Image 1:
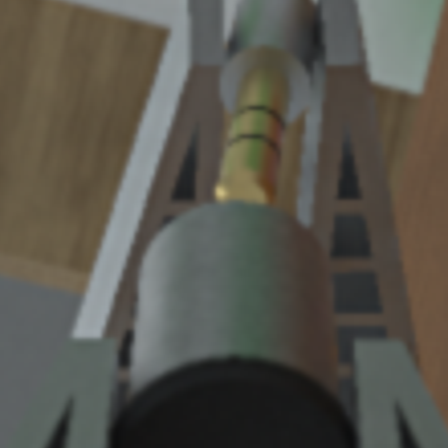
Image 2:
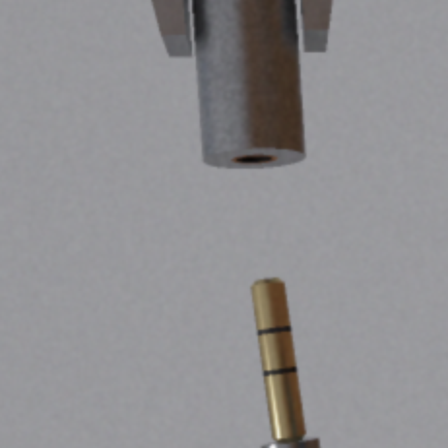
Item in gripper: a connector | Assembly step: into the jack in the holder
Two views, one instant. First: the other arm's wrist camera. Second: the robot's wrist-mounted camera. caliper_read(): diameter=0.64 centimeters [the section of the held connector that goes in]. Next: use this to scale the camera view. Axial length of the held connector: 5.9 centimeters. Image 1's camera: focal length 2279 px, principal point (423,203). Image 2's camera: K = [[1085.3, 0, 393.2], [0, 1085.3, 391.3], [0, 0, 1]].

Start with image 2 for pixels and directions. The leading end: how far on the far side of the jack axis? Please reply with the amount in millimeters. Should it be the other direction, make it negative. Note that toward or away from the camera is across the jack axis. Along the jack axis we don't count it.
-1.6

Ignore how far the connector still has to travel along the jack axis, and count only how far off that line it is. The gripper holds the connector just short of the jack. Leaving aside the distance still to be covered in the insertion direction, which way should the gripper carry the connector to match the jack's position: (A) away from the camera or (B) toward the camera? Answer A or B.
A

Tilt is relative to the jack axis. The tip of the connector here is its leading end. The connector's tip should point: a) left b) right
b

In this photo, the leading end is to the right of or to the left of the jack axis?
right
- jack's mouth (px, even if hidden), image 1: (236,286)
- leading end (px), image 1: (245,199)
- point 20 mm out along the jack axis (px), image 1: (237,195)
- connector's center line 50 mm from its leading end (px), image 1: (276,24)
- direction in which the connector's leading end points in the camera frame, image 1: [-0.01, 0.44, -0.90]
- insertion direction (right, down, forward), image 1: [0.07, 0.45, -0.89]
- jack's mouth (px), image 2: (254,159)
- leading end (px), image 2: (266,279)
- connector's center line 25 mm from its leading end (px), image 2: (286,414)
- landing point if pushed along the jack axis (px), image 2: (258,157)
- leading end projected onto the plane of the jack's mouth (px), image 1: (244,300)

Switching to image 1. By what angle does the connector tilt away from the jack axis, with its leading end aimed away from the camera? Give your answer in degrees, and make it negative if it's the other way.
0

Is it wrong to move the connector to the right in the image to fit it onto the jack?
Yes

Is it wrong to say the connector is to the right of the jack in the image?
No
